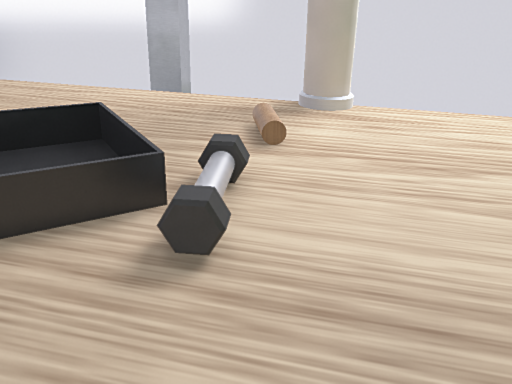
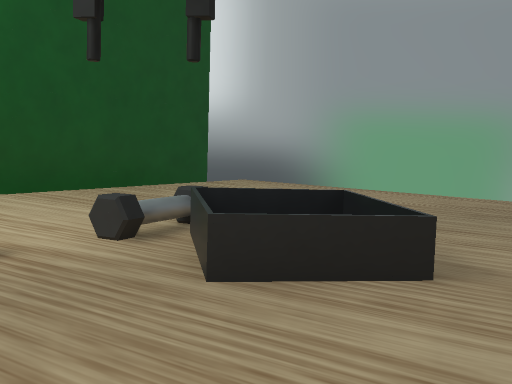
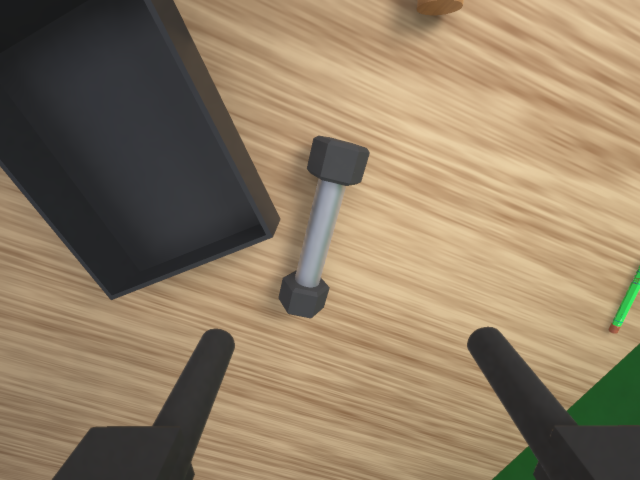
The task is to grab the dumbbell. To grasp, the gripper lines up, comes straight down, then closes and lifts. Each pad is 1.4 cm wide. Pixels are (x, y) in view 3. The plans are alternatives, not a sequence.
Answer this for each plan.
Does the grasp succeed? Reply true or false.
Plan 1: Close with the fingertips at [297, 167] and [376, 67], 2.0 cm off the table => false
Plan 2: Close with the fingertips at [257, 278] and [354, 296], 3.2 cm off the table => false
